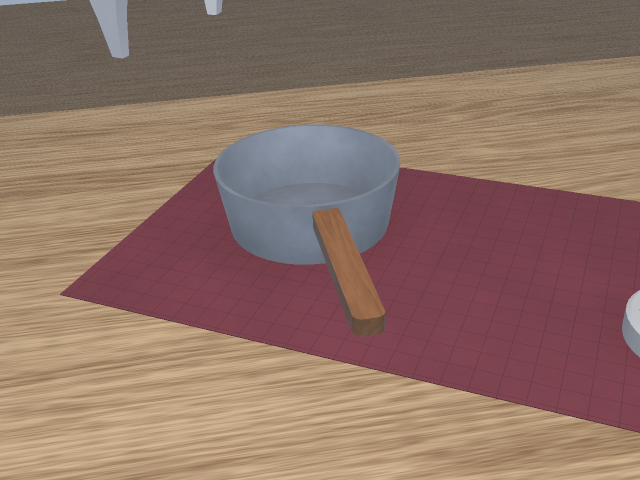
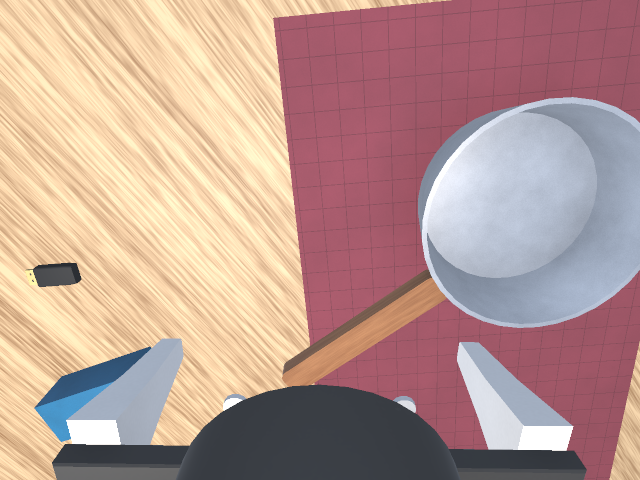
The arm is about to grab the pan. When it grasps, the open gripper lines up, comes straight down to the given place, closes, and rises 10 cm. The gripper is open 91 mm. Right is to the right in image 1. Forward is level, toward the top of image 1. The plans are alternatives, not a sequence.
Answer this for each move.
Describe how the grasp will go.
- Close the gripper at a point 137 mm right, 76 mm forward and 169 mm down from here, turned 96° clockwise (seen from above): It swings in the fingers, since they grip too far from its center of mass.
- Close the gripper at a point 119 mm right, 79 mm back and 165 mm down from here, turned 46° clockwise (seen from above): It swings in the fingers, since they grip too far from its center of mass.
